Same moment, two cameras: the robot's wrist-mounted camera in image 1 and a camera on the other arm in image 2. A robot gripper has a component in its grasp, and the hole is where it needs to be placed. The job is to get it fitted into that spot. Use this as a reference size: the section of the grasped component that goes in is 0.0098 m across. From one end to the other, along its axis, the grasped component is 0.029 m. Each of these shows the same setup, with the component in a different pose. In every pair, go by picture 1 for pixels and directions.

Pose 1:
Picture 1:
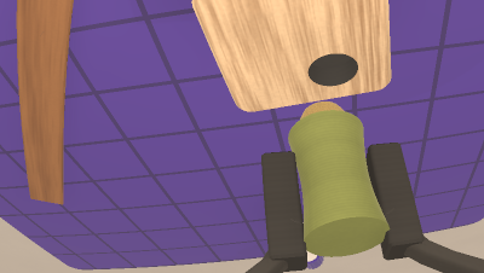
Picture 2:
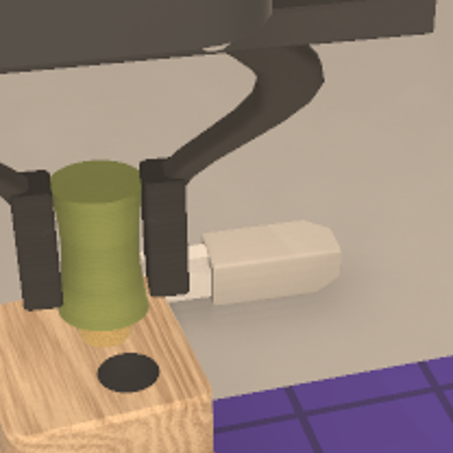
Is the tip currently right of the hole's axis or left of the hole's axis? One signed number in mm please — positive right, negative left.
-3.8

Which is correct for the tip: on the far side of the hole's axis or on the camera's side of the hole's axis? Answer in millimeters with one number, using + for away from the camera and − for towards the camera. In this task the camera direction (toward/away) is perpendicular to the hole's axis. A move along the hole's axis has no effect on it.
1.2
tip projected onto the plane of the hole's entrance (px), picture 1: [316, 76]
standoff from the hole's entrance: 10.5 mm

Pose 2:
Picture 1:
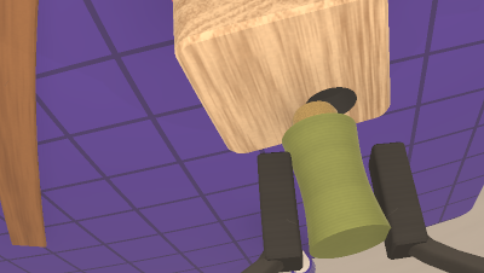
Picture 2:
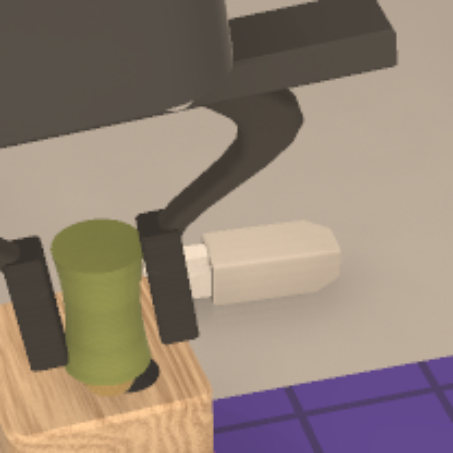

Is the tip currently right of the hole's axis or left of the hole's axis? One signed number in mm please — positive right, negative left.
-4.0

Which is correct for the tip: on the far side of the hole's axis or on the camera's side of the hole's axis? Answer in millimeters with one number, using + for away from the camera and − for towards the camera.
1.2
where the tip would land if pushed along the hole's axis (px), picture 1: [313, 112]
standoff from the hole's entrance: 0.2 mm
